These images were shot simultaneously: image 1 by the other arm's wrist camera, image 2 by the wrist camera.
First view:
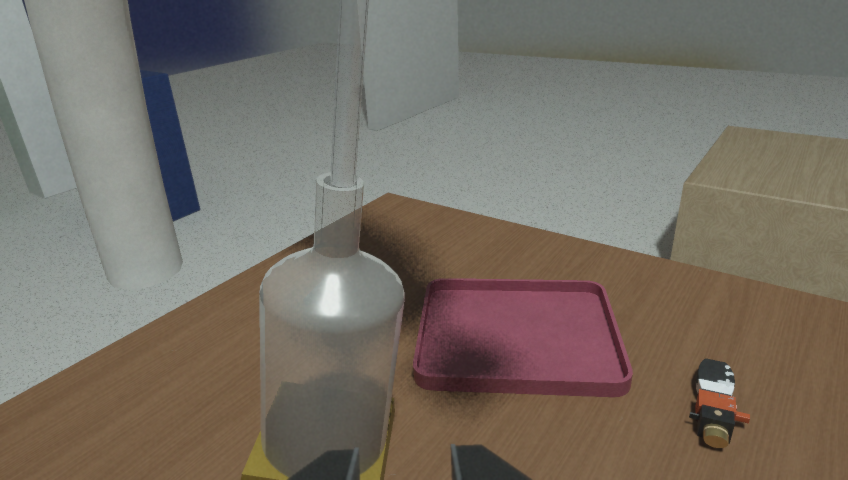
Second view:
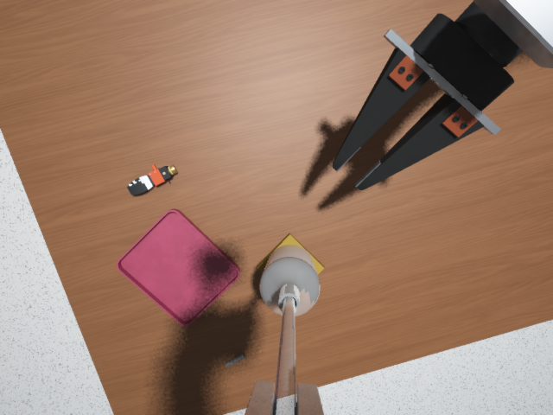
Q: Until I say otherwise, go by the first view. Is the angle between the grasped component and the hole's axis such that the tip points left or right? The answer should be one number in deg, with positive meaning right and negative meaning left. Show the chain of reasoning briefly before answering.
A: Tip at x=342, y=182
50 mm back along its center line: x=350, y=57
If it were straight, that would be at x=350, y=57
The difference has a component of 0.0 px left
At about 2.74 px/mm, that's 0.0 / 2.74 = 0.0 mm
Its tail end leans asin(0.0 / 50) = 0° that way
Answer: 0

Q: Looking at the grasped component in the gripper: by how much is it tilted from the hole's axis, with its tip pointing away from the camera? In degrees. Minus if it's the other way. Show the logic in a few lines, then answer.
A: If it were straight, the grasped component would be seen about 67° from end-on
It's seen about 67° from end-on
Its tail end leans 67 - 67 = 0°
Answer: 0

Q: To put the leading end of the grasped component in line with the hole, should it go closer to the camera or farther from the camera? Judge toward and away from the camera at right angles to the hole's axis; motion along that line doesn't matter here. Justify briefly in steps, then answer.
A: The first view: tip at x=342, y=182, hole at x=340, y=181
The second view: tip at x=289, y=302, hole at x=289, y=303
Let g be the gap along the axis, d the offset away from the first view's camera, and s the offset to the right in the first view
s ≈ 1.0 mm
In the first view it looks -0.4 mm out along the axis: 0.92 g + 0.39 d = -0.4
In the second view it looks -1.6 mm out along the axis: 0.33 g + 0.8 d - 0.5 s = -1.6
Solving: g = 0.2 mm, d = -1.4 mm
Answer: Farther
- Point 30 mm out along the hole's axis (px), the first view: x=344, y=109
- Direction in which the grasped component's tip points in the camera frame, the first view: [-0.12, 0.88, 0.46]
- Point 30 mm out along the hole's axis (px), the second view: x=288, y=316
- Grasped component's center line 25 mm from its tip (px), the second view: x=288, y=312
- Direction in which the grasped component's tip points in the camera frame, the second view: [0.05, -0.02, 1.00]
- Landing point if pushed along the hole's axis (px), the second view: x=289, y=302
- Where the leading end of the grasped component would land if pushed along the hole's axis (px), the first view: x=342, y=182
